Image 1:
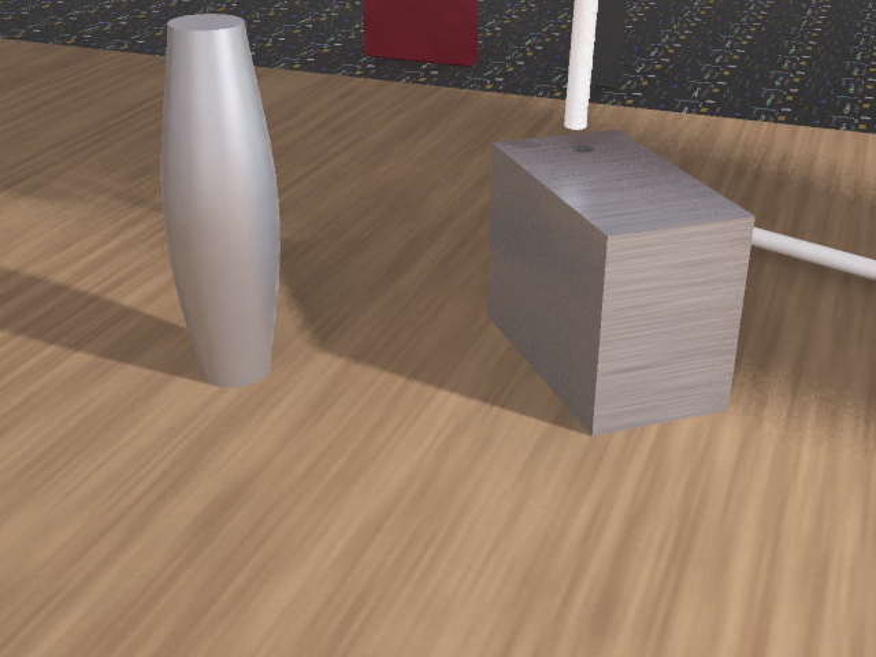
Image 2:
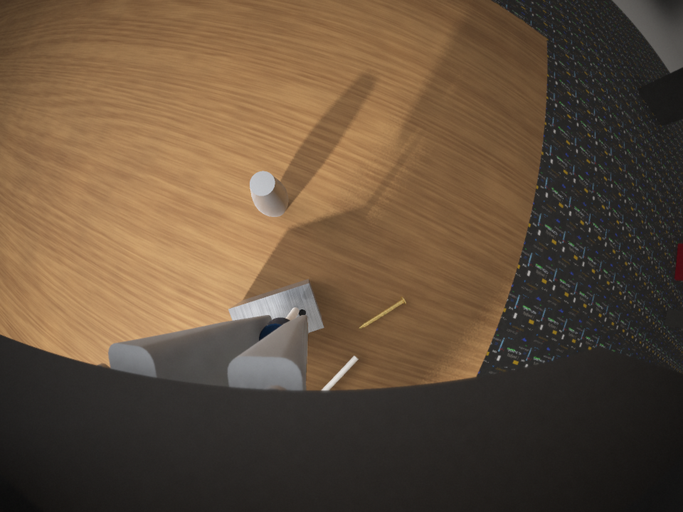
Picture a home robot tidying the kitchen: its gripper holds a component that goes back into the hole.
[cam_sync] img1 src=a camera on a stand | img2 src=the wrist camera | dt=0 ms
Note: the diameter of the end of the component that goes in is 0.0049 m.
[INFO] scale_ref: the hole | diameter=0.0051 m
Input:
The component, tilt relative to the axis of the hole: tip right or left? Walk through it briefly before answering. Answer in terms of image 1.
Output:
Tip at (575, 125)
20 mm back along its center line: (583, 36)
If it were straight, that would be at (580, 34)
The difference has a component of 2.5 px right
At about 4.72 px/mm, that's 2.5 / 4.72 = 0.5 mm
Its rear end leans asin(0.5 / 20) = 1° that way, so its tip points left
=> Left
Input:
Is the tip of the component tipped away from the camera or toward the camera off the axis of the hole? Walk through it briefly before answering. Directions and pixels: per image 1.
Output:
If it were straight, the component would be seen about 73° from end-on
It's seen about 69° from end-on
Its rear end leans 73 - 69 = 4° toward the camera, so its tip points away from the camera
=> Away
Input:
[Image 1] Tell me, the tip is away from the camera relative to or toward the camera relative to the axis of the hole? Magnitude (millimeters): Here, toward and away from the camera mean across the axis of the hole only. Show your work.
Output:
Tip at (575, 125), hole at (582, 149)
Gap along the axis ≈ 6.9 mm
Pushed straight in, it lands at (573, 155)
Its miss has a component of 6.5 px toward the camera
Scale that way ≈ 1.42 px/mm
Offset = 6.5 / 1.42 = 4.6 mm
=> 4.6 mm toward
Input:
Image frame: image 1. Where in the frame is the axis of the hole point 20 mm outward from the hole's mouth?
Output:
(587, 61)
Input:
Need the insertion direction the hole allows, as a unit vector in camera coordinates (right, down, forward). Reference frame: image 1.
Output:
[-0.01, 0.89, 0.46]
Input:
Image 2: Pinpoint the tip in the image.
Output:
(295, 311)
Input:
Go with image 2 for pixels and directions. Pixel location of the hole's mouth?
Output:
(302, 312)
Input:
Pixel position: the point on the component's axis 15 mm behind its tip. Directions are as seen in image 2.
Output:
(292, 315)
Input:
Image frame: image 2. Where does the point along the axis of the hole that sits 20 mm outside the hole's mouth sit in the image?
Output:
(301, 318)
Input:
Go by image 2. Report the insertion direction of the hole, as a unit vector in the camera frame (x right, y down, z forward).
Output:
[-0.11, 0.01, 0.99]
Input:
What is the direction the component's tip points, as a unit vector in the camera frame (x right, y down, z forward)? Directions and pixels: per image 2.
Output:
[-0.03, -0.01, 1.00]
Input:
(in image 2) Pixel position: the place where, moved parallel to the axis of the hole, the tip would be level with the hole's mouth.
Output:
(295, 309)
